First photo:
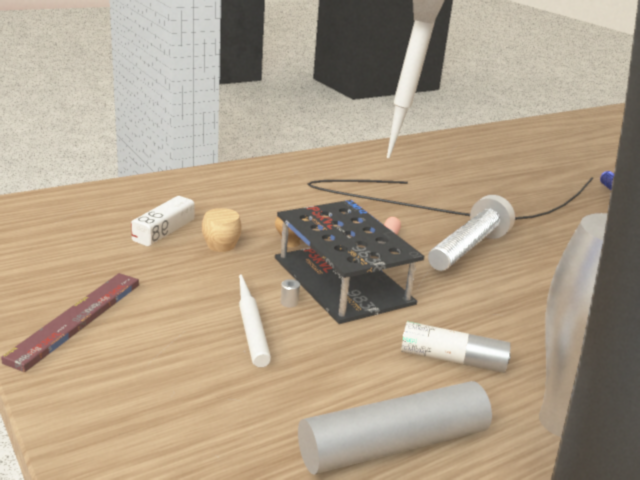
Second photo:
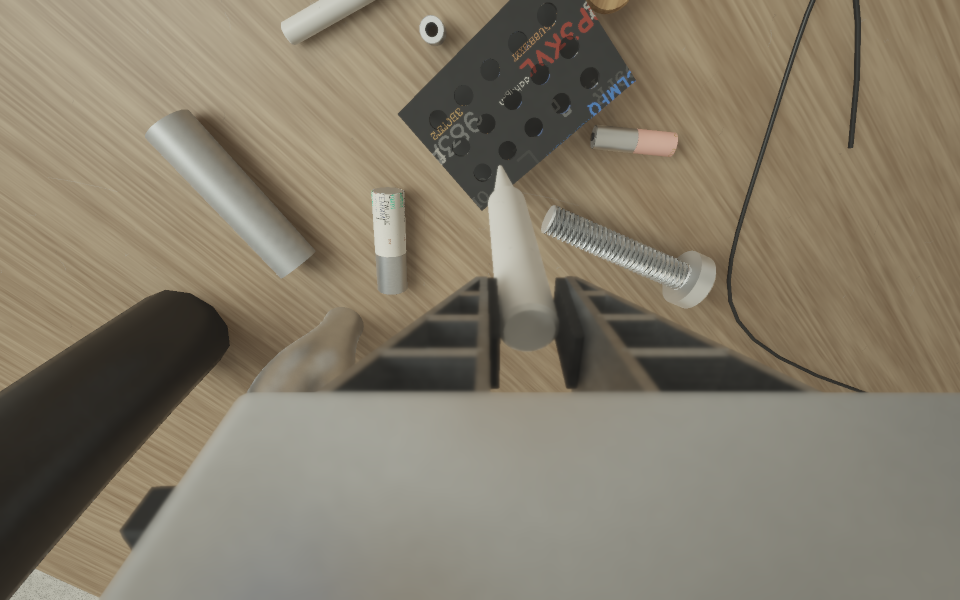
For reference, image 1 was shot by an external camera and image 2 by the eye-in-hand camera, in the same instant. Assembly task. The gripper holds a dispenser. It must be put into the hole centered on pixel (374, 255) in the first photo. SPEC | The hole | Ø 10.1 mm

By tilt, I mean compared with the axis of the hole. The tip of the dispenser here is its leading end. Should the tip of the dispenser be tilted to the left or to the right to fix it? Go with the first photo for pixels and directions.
The tip should be tilted to the right.
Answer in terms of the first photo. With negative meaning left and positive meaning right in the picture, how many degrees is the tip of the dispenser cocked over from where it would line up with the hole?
-7°
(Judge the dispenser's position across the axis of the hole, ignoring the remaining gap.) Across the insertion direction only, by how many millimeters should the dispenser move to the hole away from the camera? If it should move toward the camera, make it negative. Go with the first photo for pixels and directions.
-19.2 mm
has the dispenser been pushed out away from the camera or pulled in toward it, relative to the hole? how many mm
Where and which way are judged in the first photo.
pushed out away from the camera, 19.2 mm
